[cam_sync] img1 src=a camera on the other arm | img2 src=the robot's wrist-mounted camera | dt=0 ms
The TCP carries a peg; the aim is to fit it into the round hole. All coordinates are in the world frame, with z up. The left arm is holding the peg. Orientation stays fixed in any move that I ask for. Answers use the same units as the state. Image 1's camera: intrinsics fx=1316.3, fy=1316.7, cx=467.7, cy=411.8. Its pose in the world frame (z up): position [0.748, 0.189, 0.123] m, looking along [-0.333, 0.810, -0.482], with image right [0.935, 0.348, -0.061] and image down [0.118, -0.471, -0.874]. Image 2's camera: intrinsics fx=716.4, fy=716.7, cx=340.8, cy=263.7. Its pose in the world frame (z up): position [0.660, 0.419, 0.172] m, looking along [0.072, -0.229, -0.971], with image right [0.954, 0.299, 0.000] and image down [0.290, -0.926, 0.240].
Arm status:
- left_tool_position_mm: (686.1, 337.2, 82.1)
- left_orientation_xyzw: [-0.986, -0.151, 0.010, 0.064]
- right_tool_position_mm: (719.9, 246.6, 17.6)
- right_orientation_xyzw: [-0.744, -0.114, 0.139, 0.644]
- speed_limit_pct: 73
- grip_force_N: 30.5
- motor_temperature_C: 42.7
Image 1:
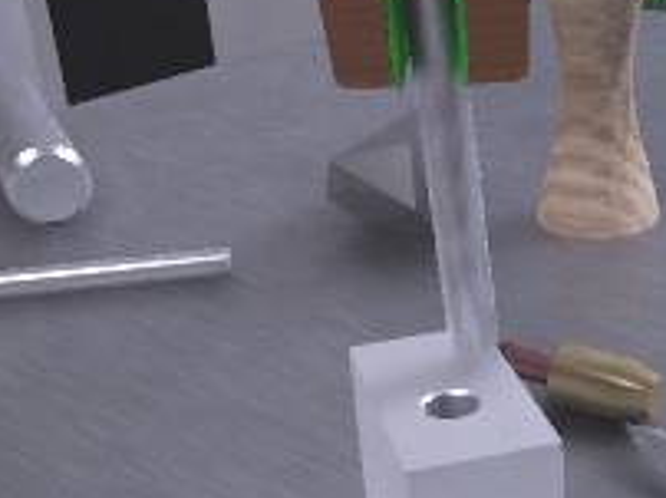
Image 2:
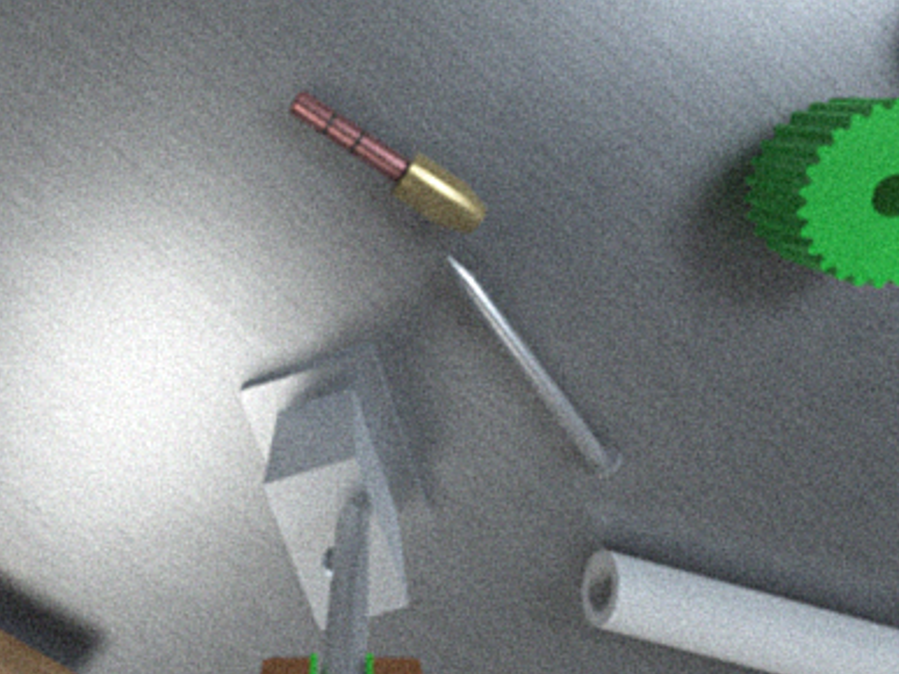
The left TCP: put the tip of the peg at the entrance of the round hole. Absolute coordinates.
(687.2, 325.0, 79.0)
